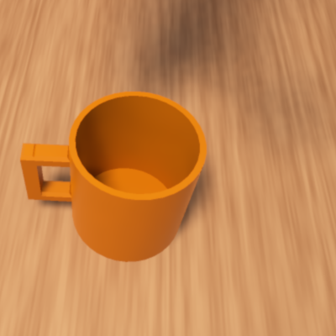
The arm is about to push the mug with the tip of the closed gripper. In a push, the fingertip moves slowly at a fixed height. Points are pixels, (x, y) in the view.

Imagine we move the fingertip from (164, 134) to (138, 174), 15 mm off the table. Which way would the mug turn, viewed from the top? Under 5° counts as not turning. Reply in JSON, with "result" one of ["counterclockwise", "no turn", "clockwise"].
{"result": "no turn"}

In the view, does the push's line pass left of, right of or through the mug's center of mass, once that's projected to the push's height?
Through it

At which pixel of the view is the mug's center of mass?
(120, 185)
